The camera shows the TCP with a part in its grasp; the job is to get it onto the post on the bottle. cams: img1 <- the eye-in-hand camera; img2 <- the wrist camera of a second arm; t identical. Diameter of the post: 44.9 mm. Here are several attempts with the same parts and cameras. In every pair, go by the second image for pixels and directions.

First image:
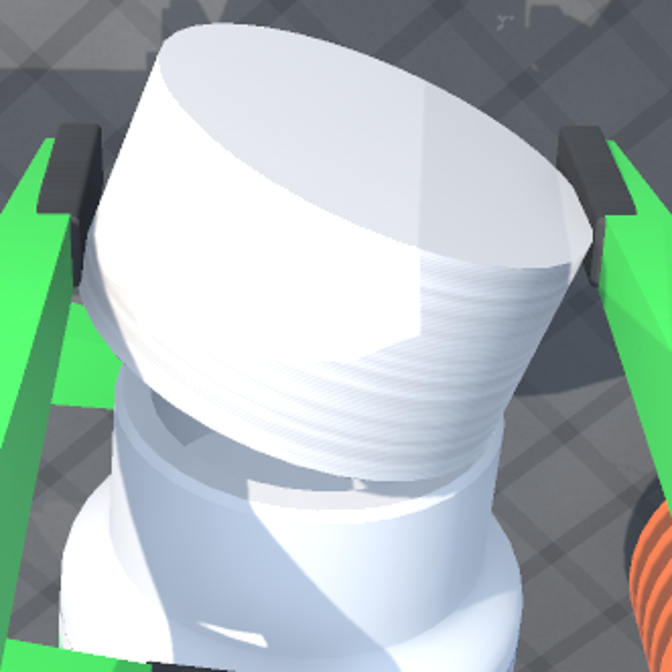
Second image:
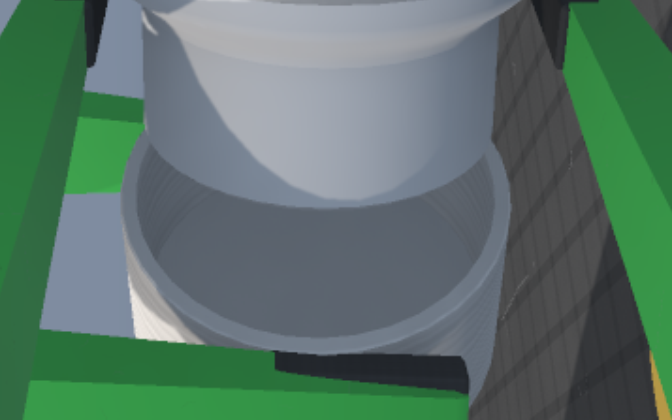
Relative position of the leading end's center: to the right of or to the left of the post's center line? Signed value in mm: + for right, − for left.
-0.2

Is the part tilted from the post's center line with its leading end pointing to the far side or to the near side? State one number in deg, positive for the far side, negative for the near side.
-17

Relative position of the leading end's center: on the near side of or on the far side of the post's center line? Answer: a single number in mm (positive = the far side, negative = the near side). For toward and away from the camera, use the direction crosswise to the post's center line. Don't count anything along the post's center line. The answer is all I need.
-3.2

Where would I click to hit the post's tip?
(317, 119)

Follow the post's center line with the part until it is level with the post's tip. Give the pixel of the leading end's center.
(315, 131)

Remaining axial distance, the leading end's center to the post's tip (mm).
7.6 mm

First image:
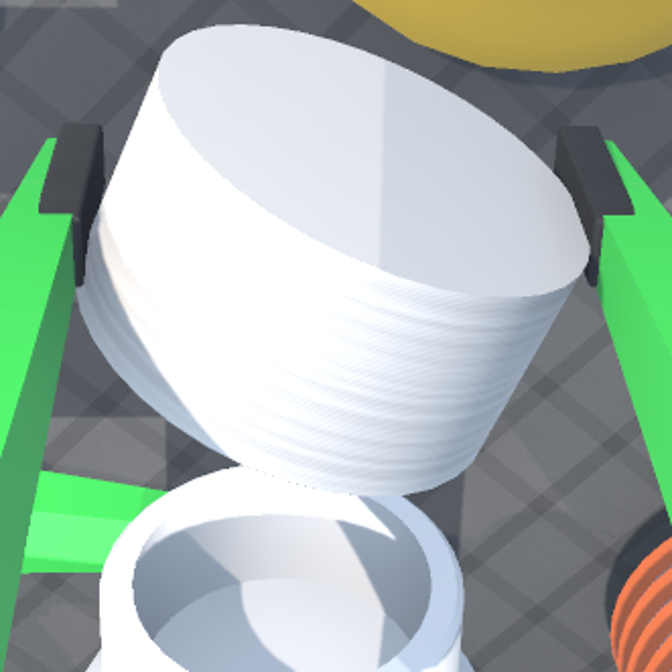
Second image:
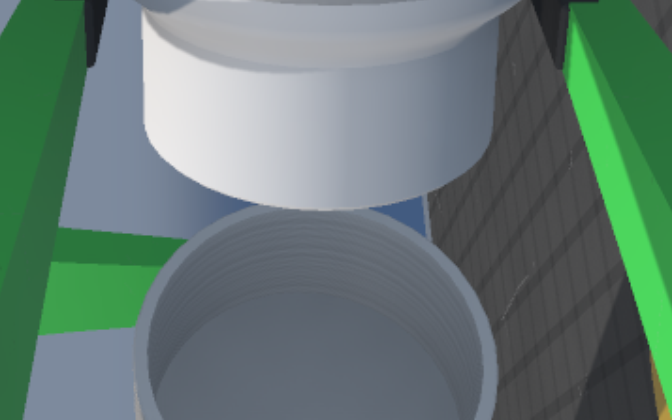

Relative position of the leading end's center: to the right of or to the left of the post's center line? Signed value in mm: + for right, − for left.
0.4

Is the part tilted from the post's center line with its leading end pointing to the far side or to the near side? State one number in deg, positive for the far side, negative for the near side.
-21

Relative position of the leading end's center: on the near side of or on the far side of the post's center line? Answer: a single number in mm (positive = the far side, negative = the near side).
0.1

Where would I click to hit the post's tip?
(317, 119)

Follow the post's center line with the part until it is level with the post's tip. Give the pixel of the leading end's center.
(320, 119)

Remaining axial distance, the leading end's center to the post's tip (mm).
35.1 mm

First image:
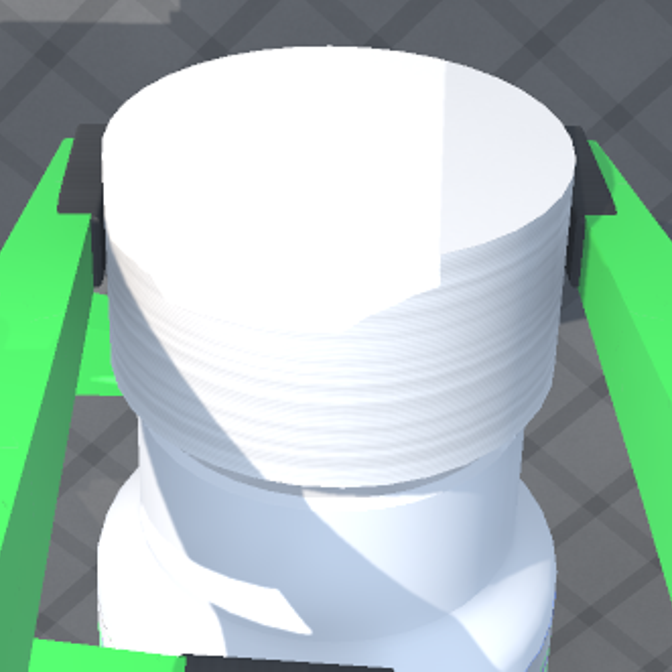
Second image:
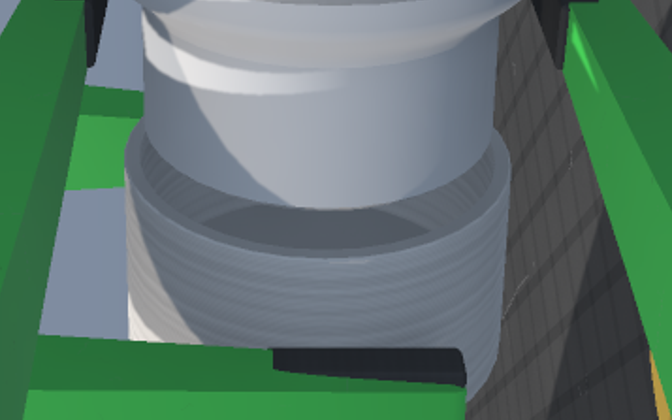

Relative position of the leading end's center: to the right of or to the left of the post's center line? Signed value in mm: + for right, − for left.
0.0

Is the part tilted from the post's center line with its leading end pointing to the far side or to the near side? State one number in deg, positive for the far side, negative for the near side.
0

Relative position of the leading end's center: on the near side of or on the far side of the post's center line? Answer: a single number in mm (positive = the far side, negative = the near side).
0.0

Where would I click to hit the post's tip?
(317, 119)

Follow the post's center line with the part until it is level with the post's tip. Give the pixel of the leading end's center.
(317, 119)

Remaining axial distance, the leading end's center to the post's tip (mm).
4.1 mm

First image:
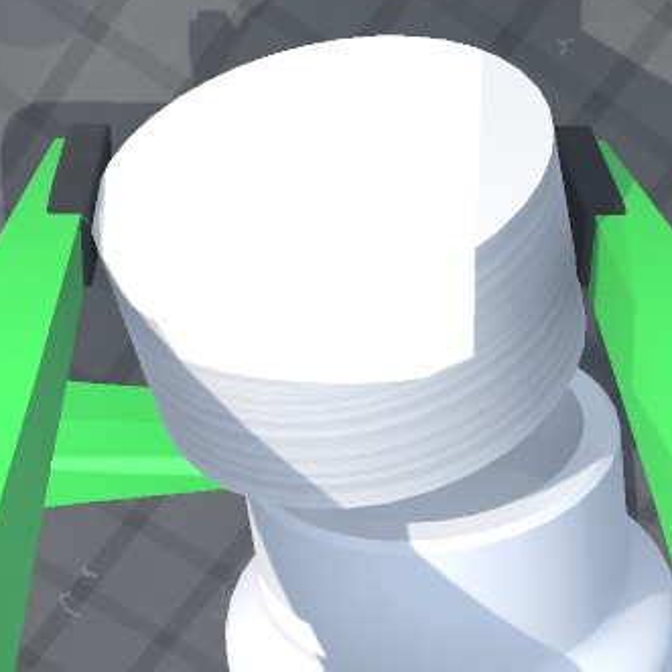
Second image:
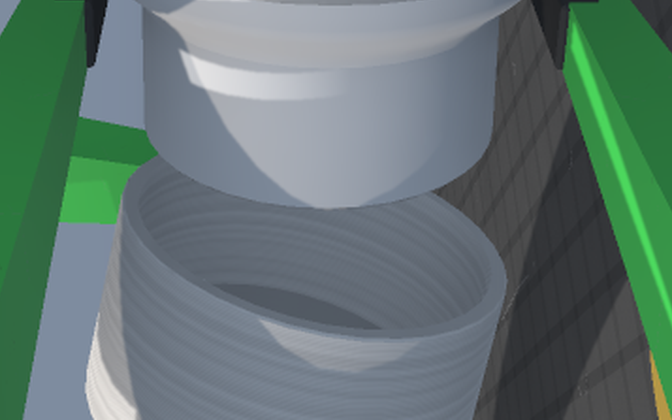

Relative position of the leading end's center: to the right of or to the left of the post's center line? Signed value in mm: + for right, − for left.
0.0

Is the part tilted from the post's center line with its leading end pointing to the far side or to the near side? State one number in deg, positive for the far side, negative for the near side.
6

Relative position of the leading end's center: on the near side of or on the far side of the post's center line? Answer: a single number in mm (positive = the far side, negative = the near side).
-5.6

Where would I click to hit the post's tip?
(317, 119)

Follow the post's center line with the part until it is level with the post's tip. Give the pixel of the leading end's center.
(316, 141)

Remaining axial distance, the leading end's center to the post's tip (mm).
12.4 mm
